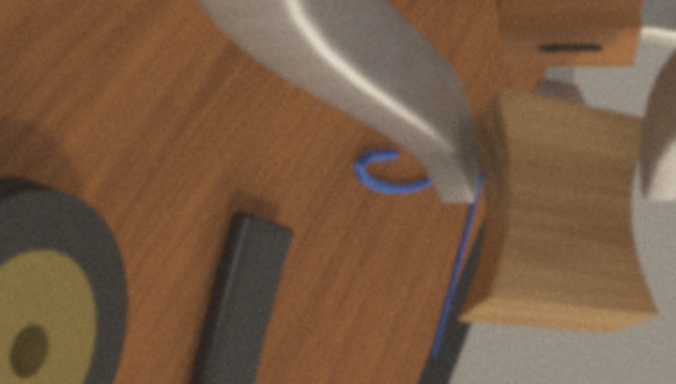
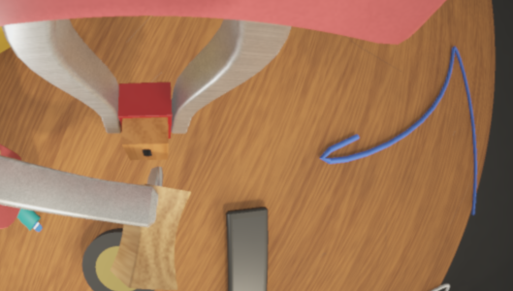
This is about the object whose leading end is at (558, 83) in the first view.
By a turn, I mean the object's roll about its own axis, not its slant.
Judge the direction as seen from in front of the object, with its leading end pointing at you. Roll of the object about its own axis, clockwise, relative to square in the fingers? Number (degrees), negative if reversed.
-23.4
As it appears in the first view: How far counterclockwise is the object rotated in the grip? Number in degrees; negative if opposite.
-23.4
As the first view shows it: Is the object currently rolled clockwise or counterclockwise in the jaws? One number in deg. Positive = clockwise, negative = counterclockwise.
23.4
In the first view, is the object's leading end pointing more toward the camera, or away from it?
away
